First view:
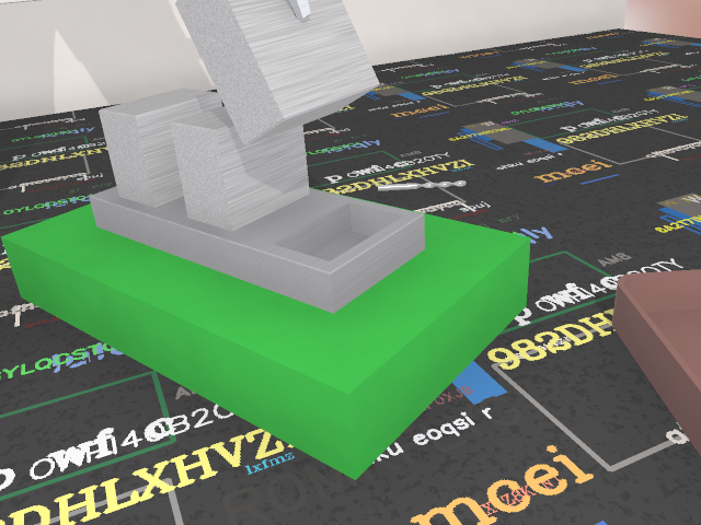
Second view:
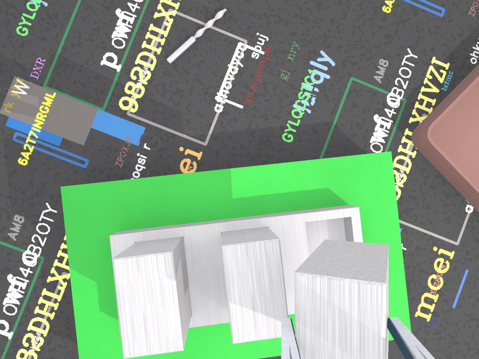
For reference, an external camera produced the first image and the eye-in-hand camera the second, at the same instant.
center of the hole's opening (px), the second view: (332, 258)
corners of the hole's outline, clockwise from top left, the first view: (272, 243), (349, 202), (405, 215), (329, 261)

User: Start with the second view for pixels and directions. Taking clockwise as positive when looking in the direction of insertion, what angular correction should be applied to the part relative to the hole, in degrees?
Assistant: -6°

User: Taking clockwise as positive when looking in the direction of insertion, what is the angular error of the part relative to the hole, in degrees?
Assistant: 6°

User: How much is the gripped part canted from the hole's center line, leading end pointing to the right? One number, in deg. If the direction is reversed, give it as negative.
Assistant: 28

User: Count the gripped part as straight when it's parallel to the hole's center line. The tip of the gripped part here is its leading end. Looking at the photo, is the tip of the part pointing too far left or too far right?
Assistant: It's pointing too far right.
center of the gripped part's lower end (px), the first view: (313, 115)
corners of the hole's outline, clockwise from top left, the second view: (304, 222), (351, 216), (359, 294), (313, 300)
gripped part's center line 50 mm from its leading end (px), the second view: (341, 336)

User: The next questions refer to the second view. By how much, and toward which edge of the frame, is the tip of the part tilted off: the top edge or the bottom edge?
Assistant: 3° toward the top edge

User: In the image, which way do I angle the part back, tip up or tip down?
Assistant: Tip down

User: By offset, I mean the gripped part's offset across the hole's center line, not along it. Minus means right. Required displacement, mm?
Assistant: -4.9 mm

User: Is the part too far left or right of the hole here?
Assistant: left
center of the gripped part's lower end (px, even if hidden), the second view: (355, 291)
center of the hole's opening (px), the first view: (340, 229)
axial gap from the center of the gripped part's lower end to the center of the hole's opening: 50.3 mm
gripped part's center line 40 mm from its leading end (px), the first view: (269, 21)
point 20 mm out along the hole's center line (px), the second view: (343, 266)

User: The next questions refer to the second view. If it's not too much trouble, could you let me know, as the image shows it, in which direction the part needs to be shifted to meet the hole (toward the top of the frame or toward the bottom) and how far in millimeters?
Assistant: Toward the top of the frame, 5.3 mm
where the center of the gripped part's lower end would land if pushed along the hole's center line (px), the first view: (324, 230)
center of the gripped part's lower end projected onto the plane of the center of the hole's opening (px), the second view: (325, 266)
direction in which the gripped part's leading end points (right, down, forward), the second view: [0.43, -0.04, 0.90]

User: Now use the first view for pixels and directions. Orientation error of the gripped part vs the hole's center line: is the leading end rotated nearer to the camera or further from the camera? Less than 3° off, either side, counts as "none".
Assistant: nearer
